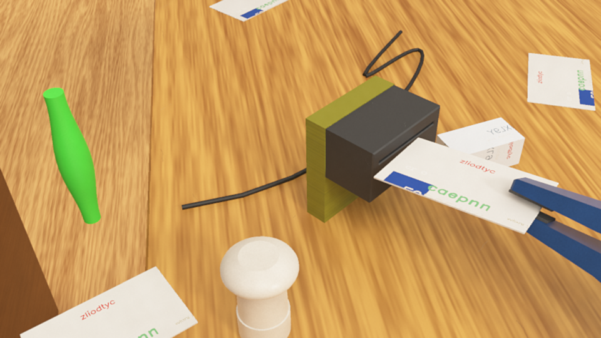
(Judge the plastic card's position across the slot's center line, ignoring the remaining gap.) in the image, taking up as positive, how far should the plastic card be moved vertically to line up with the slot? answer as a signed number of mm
+10.8 mm
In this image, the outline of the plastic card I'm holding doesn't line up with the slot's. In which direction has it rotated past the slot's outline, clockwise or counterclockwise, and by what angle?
Clockwise, 6°.
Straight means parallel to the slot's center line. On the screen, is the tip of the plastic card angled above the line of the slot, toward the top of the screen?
No
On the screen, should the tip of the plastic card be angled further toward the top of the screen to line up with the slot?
Yes
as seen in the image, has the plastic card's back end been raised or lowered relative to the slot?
it's been raised.
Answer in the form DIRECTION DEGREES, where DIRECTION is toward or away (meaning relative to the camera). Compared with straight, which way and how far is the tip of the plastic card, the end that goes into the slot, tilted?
toward 4
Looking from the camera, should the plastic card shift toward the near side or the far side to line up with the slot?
Far side
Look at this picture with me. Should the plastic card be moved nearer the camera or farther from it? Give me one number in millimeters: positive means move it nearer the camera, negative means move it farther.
-13.0 mm
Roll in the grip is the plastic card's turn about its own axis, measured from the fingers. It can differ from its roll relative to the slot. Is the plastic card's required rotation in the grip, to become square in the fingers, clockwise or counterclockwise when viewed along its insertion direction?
Clockwise
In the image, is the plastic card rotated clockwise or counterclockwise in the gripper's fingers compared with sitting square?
counterclockwise
